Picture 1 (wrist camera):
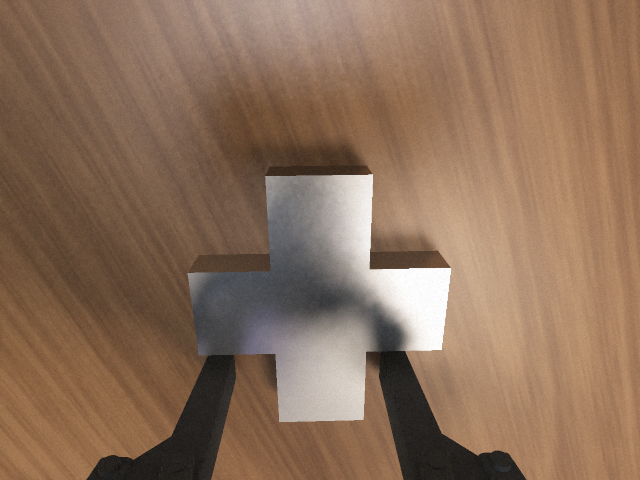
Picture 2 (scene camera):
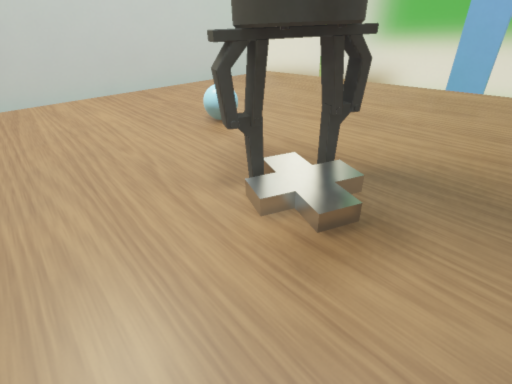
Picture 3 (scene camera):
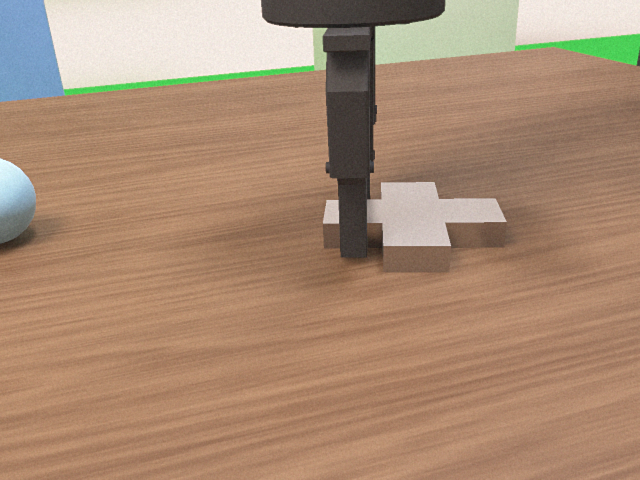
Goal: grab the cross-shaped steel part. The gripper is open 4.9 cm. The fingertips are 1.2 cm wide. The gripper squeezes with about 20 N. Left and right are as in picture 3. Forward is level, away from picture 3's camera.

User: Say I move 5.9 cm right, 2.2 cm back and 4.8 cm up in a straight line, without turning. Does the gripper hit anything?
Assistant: Yes
